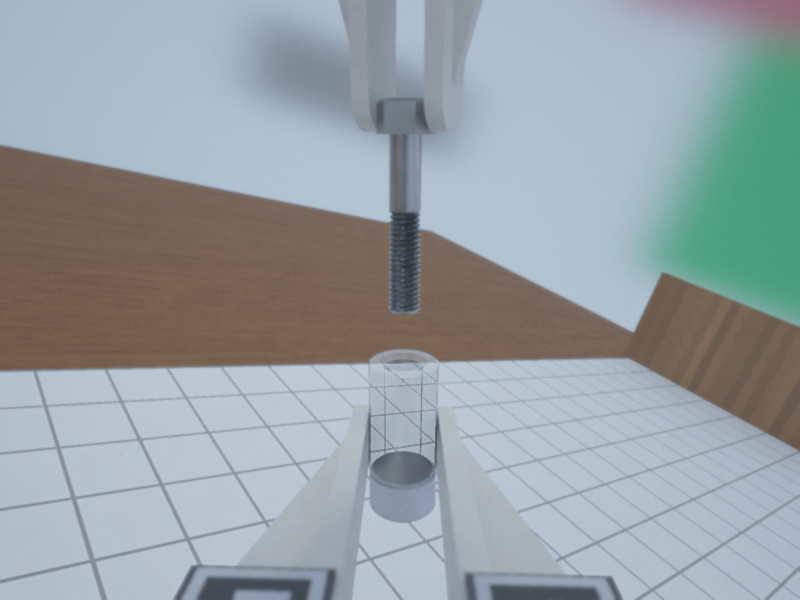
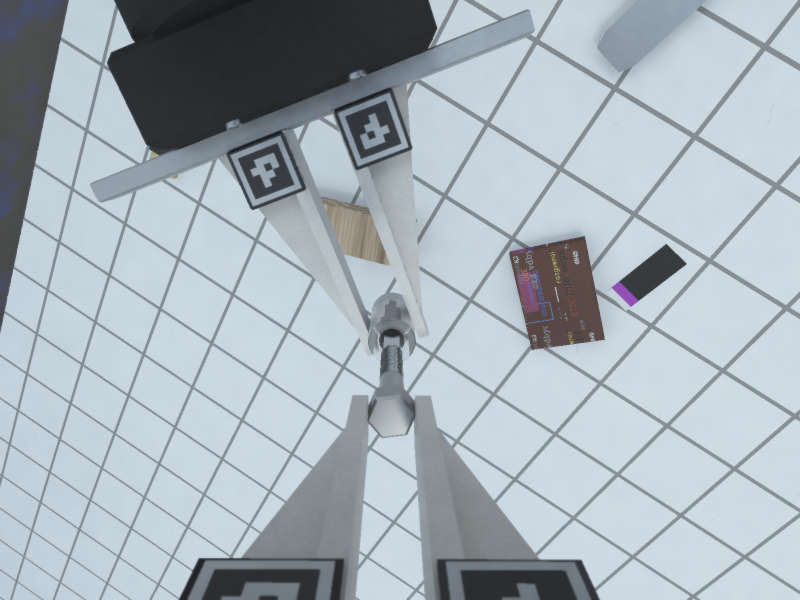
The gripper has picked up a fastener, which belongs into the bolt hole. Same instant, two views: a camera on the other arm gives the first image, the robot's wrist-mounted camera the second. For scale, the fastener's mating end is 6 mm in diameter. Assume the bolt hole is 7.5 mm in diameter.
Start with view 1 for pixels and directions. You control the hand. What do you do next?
It's lined up and straight, so guide it straight in.
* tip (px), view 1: x=404, y=310
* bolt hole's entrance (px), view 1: x=403, y=361
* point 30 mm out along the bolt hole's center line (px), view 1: x=405, y=208
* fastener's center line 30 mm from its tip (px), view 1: x=405, y=147
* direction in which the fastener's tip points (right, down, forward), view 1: [0.00, 0.96, 0.28]
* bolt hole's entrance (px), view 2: x=391, y=341
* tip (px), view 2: x=391, y=354
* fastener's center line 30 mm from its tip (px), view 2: x=391, y=401
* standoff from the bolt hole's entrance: 10.6 mm
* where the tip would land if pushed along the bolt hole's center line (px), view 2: x=391, y=341
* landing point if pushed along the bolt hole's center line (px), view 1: x=403, y=361
